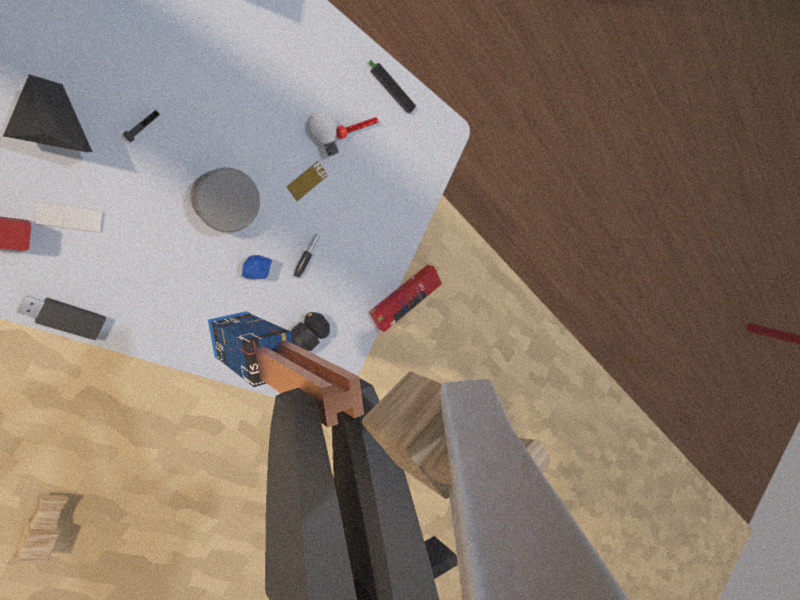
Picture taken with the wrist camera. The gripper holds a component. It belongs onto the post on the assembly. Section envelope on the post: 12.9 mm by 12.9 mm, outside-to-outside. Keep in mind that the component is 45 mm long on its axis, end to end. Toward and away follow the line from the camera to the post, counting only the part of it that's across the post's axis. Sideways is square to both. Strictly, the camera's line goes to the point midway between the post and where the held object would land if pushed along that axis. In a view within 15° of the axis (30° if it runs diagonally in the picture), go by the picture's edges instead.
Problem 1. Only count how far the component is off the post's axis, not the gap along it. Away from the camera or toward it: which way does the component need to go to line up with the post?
toward
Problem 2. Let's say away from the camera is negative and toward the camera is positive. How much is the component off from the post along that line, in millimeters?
-4.4 mm
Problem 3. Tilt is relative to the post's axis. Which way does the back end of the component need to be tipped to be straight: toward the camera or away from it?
The back end needs to be tipped away from the camera.
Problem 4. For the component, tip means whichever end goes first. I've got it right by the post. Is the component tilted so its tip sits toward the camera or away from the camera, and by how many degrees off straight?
Tip away from the camera, 2°
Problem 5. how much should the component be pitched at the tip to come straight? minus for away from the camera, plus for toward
+2°
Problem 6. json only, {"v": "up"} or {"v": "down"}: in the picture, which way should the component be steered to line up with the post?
{"v": "down"}
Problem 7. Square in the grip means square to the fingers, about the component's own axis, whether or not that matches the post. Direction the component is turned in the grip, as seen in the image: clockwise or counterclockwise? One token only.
counterclockwise
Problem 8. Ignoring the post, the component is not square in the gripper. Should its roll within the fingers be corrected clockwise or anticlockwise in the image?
Clockwise
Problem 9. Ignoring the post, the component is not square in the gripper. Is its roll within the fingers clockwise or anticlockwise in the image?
Anticlockwise
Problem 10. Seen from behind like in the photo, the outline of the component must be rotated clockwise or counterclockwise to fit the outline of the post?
clockwise
